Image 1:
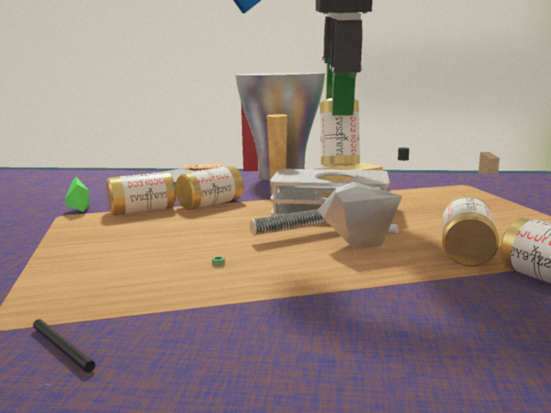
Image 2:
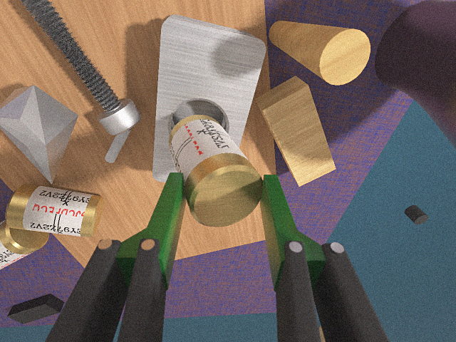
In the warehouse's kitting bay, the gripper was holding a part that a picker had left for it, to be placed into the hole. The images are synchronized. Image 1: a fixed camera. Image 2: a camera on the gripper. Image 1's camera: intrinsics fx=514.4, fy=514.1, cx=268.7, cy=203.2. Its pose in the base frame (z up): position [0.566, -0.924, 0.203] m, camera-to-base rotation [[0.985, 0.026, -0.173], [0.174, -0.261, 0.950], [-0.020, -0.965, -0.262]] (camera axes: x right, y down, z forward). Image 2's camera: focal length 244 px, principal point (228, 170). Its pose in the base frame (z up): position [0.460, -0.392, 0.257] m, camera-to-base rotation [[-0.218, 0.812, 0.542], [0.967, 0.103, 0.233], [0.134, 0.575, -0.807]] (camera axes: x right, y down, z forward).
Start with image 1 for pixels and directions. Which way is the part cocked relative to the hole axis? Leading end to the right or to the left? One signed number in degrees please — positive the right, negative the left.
2
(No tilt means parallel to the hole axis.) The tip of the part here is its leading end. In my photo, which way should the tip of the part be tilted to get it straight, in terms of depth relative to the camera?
Away from the camera
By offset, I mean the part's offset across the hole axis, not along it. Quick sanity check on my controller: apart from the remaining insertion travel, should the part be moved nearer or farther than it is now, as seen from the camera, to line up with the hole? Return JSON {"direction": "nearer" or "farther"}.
{"direction": "farther"}
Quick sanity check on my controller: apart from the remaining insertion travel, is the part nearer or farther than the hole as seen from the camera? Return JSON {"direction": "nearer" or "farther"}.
{"direction": "nearer"}
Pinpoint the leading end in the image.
(340, 165)
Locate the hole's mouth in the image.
(336, 176)
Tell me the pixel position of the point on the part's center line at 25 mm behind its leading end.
(339, 142)
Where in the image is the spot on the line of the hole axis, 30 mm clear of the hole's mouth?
(336, 148)
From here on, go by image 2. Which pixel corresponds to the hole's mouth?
(199, 128)
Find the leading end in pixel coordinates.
(196, 140)
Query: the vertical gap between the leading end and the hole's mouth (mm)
11.7
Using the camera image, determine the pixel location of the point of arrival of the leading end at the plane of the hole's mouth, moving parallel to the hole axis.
(196, 133)
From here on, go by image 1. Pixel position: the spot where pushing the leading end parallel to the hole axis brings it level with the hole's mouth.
(340, 176)
